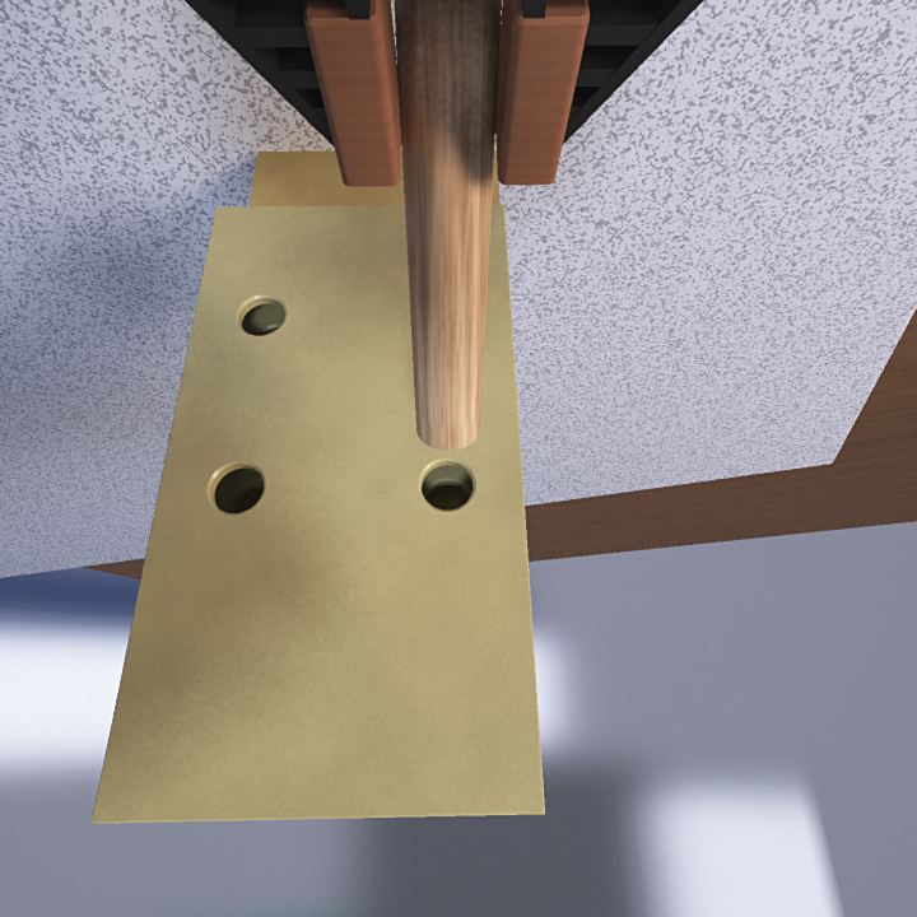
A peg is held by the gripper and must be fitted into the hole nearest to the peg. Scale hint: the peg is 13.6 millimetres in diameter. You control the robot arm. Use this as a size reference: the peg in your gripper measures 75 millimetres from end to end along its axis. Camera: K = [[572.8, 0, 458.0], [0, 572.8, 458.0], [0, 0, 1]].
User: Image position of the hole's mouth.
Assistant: (447, 484)

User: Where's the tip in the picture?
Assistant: (448, 428)

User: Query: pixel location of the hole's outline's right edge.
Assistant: (473, 483)

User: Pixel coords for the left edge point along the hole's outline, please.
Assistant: (420, 485)

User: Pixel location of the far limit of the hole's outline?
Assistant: (446, 460)

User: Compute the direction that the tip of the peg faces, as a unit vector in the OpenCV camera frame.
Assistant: [-0.01, 0.71, 0.70]

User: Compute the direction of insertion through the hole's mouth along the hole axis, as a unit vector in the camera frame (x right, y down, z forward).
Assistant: [0.00, 0.40, 0.92]

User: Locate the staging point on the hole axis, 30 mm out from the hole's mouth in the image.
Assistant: (445, 435)

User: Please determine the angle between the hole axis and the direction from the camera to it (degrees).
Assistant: 20.9°

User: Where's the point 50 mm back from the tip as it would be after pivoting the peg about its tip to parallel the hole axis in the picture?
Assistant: (443, 261)

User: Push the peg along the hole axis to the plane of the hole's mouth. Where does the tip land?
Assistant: (449, 484)

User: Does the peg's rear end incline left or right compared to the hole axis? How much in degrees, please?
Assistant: Right, 1.4°

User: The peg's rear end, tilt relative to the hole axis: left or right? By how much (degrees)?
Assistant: Right, 1.4°

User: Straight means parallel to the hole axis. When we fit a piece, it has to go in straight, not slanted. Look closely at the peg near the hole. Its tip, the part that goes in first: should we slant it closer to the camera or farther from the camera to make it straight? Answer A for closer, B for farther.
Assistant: B

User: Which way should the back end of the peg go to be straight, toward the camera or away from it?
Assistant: Toward the camera, by 21.9°.

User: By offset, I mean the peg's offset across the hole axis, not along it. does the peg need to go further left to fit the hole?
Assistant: yes

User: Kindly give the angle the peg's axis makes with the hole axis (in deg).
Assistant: 21.9°
